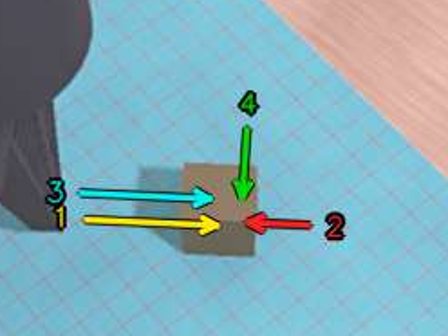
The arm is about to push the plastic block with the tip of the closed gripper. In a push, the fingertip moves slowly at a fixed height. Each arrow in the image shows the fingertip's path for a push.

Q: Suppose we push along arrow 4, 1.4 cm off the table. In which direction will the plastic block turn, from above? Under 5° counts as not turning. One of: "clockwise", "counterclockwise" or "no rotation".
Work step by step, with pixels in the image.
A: The push goes from (247, 128) to (242, 196).
In the image, it goes mostly down.
The center of mass is at (220, 210).
The push's line passes right of the center of mass.
Pushing down, right of the center of mass, turns it clockwise.
Answer: clockwise
